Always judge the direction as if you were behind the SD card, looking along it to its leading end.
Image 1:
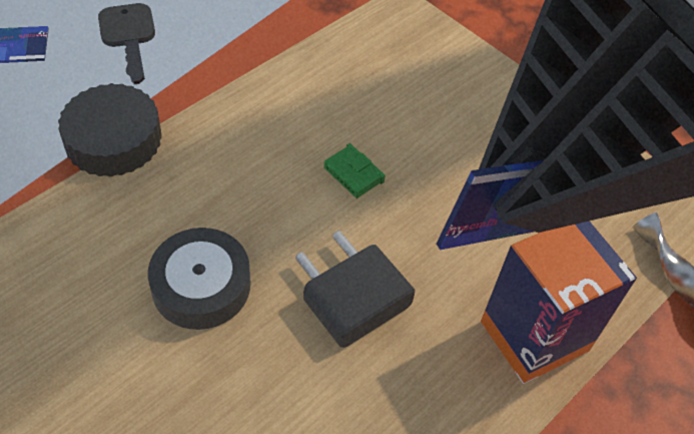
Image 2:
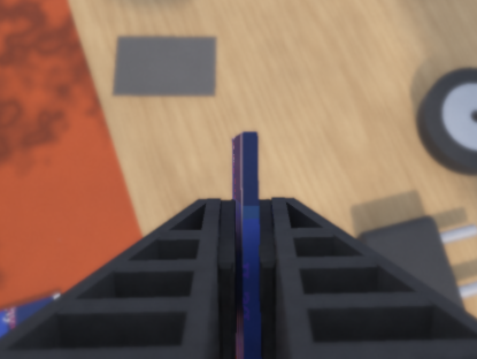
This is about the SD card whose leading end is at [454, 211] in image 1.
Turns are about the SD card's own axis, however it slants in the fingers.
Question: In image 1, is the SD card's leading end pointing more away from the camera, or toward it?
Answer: toward
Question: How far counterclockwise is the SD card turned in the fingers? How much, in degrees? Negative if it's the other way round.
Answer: -4.2
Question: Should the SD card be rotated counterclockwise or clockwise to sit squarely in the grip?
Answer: counterclockwise
